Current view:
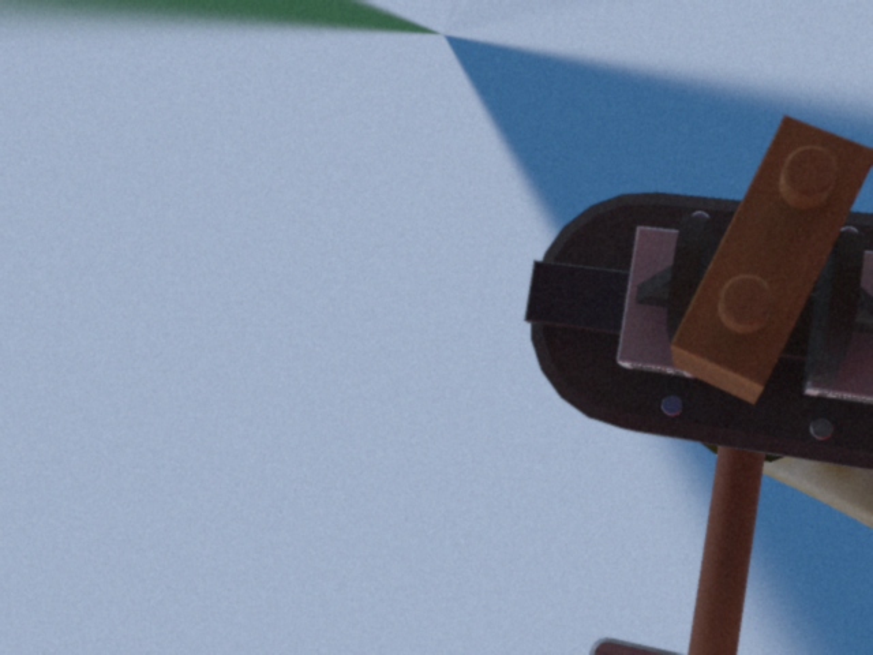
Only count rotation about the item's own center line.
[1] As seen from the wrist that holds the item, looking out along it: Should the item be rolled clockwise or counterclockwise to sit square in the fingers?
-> Clockwise

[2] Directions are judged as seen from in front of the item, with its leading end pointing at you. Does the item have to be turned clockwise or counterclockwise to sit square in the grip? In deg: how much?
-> Counterclockwise, 17.1°

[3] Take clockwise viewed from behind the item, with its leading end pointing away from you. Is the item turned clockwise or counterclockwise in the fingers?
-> Counterclockwise
